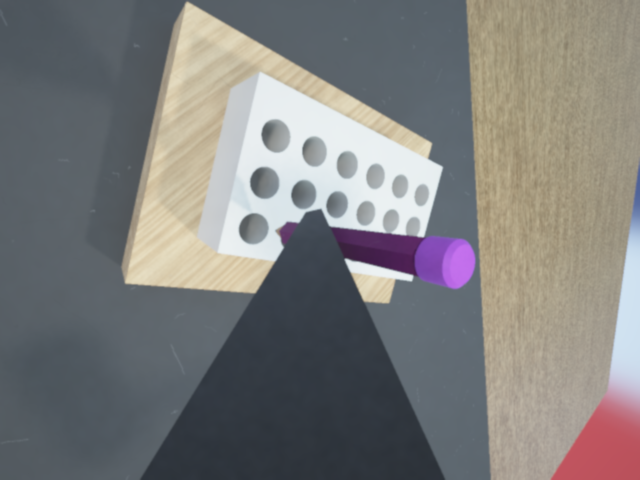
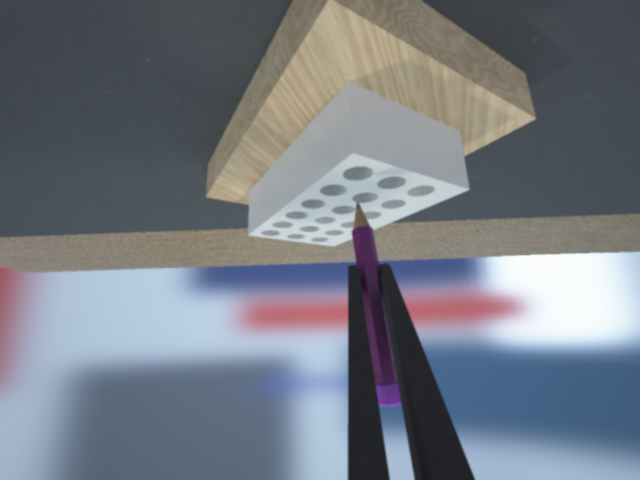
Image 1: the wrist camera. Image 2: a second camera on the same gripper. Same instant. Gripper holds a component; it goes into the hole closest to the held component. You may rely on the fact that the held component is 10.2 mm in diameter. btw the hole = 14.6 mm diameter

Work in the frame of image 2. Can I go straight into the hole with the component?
No. Swing the component's back end 5 degrees left, pivoting on its leading end. Shift the component 4.7 mm toward the camera. Then guide it straight in.

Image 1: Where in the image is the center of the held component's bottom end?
(275, 230)

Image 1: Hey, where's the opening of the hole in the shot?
(254, 228)

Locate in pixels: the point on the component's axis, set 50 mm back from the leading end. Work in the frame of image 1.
(346, 243)

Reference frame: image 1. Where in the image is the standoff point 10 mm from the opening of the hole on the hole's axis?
(263, 232)

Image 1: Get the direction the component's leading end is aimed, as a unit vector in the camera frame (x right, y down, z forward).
[-0.54, -0.10, 0.84]

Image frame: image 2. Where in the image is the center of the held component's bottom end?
(357, 202)

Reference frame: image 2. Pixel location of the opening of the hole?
(357, 173)

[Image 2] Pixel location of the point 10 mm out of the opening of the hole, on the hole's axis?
(359, 193)

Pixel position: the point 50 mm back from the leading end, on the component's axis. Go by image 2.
(375, 308)

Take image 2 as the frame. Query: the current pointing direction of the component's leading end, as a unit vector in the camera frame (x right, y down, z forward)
[-0.12, -0.96, 0.27]

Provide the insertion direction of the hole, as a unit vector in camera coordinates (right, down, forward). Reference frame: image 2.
[-0.03, -0.96, 0.27]

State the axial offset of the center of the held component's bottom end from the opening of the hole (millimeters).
12.7 mm

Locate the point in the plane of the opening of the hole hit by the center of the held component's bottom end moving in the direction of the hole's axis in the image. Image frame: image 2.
(356, 178)

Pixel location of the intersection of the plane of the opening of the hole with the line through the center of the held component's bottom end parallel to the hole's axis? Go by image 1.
(263, 226)

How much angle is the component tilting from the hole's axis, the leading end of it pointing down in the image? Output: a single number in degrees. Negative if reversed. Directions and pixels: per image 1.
4

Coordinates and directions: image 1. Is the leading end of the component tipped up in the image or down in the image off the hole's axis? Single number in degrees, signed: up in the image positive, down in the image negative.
-4
